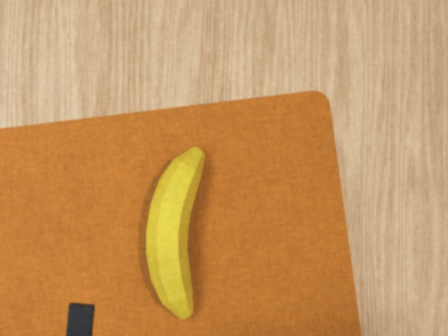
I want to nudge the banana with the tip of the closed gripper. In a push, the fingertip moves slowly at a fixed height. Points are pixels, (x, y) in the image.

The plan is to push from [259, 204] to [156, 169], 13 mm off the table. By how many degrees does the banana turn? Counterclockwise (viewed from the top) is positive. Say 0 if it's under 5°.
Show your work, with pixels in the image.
In the image, it goes mostly left.
The center of mass is at [173, 231].
The push's line passes above the center of mass.
Pushing left, above the center of mass, turns it counterclockwise.
Answer: 31
